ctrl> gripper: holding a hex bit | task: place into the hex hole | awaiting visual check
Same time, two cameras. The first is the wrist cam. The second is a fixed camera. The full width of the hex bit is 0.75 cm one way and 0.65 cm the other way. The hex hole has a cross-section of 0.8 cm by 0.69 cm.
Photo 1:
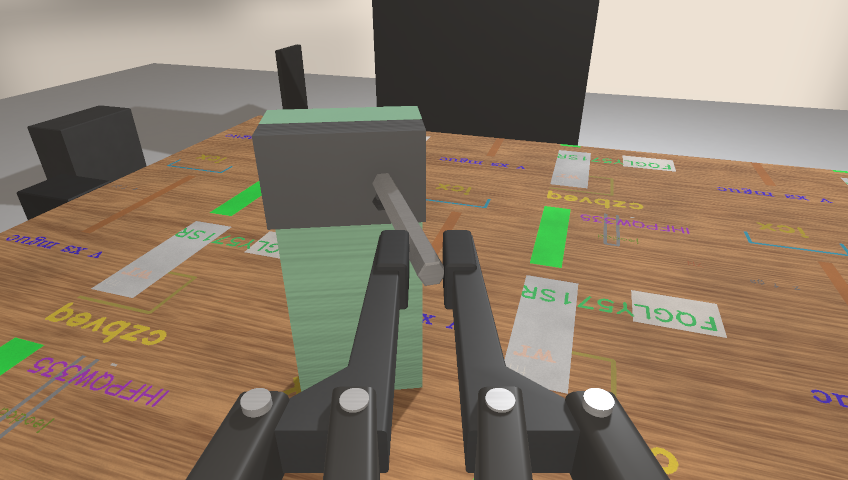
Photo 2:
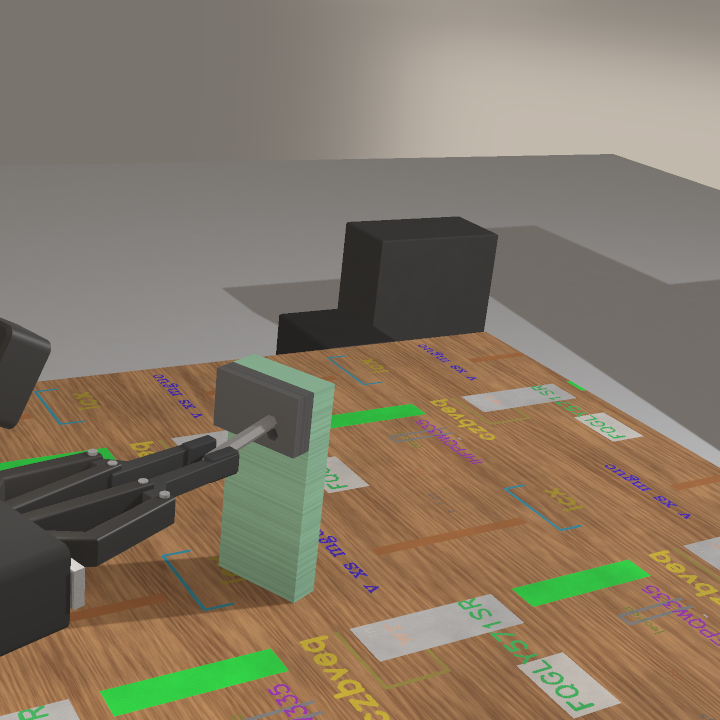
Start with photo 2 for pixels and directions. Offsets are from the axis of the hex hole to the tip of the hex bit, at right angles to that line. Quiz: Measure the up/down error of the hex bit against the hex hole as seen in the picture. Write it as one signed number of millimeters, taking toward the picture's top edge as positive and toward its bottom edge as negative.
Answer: +6.4 mm
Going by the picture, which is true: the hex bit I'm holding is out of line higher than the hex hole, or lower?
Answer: higher
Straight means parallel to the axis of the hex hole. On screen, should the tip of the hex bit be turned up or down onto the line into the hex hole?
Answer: down
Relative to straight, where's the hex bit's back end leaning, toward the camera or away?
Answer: It's leaning toward the camera.
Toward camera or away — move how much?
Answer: 4.9 mm away from the camera.
